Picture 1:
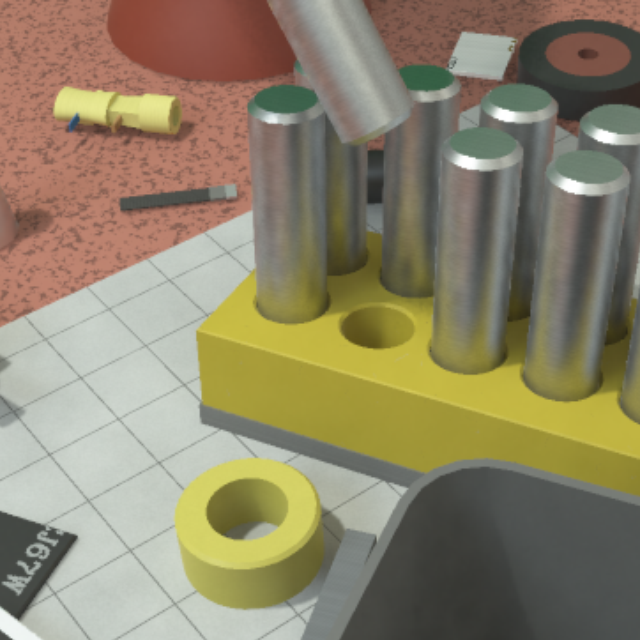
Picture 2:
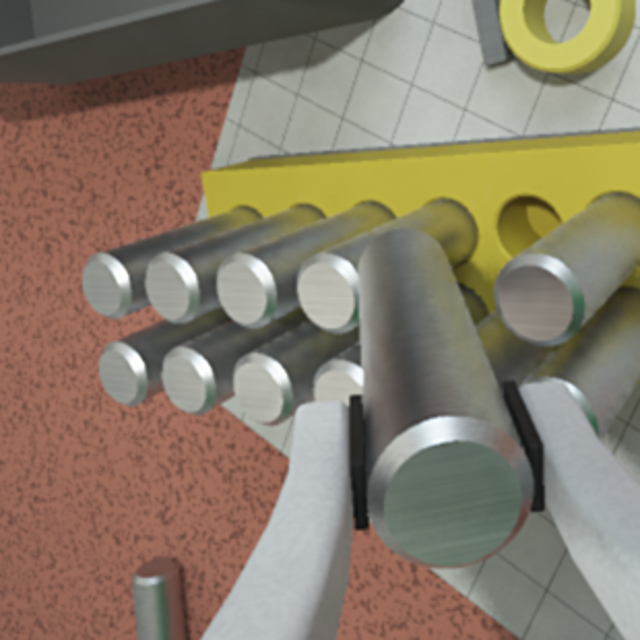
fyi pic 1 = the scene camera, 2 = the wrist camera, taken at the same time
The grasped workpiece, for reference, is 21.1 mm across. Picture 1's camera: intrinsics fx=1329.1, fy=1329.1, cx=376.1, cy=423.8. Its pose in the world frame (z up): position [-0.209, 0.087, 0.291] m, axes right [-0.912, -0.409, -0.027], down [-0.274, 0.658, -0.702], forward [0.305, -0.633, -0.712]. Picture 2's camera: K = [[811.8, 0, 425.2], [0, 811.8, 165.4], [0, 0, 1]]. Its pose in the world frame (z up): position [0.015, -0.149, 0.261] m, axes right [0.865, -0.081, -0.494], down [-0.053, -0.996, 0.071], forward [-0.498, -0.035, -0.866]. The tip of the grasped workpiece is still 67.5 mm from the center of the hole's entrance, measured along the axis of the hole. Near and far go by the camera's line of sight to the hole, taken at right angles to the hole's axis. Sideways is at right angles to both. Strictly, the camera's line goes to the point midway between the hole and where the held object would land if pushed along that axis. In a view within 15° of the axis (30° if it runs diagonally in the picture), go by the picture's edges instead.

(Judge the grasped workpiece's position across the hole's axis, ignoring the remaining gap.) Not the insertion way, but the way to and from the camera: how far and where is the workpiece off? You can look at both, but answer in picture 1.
8.2 mm too close to the camera
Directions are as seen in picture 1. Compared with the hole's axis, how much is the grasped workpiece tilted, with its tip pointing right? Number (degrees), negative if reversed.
28.8
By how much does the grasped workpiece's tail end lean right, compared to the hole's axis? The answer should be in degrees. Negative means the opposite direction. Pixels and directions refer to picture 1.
-28.8
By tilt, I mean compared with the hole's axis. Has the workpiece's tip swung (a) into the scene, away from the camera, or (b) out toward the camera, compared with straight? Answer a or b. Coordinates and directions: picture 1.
b
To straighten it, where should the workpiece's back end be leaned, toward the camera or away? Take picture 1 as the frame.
It should be leaned toward the camera.
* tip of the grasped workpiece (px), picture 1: [381, 129]
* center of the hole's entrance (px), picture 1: [378, 325]
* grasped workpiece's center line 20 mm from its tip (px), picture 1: [344, 58]
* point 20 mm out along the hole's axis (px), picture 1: [379, 267]
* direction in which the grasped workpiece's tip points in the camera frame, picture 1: [0.47, 0.83, 0.31]
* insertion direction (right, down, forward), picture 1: [-0.02, 0.77, 0.64]
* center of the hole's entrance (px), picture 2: [528, 231]
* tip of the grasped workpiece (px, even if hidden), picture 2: [403, 269]
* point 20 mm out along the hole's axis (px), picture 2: [501, 248]
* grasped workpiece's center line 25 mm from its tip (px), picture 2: [411, 308]
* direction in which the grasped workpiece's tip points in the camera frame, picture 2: [-0.09, -0.19, 0.98]
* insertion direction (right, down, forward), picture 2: [0.48, -0.17, 0.86]
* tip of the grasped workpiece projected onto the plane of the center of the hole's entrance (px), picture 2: [515, 207]
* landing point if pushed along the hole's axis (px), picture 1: [377, 341]
